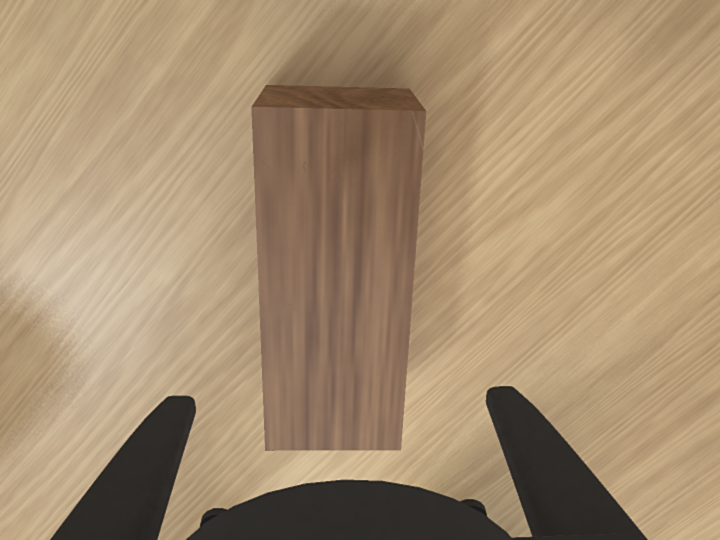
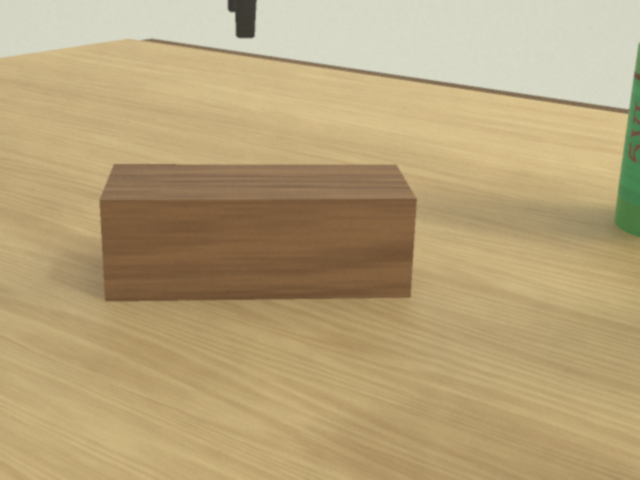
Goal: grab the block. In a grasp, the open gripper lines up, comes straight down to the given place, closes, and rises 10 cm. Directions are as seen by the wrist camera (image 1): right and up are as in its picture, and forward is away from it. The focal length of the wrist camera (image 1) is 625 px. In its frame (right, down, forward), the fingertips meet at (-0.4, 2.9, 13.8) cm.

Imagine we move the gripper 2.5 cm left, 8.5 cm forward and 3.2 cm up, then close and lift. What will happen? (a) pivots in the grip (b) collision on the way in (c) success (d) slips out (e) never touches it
b

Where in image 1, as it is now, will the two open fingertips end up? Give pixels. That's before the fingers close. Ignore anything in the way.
(188, 264) and (368, 260)

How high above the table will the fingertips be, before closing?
1.1 cm

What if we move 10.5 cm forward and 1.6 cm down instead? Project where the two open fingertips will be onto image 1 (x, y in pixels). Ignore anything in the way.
(266, 388) and (431, 384)

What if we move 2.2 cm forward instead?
(218, 386) and (468, 379)
